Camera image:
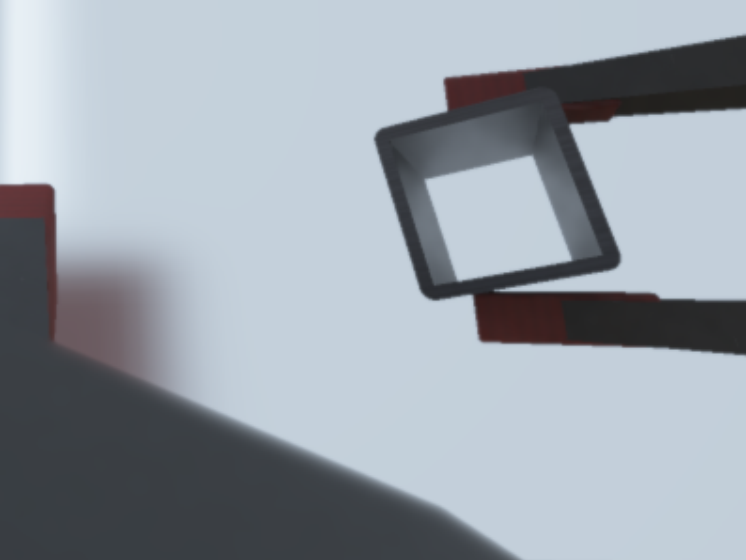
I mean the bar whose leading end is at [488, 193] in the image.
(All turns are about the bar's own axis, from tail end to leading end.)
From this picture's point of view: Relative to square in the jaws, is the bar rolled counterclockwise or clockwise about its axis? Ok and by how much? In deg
10 degrees counterclockwise
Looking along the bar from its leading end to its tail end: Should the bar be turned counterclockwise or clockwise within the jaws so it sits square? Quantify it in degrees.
10 degrees clockwise
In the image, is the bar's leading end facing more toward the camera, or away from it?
toward
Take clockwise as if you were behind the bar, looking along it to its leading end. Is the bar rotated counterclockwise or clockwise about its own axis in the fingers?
clockwise
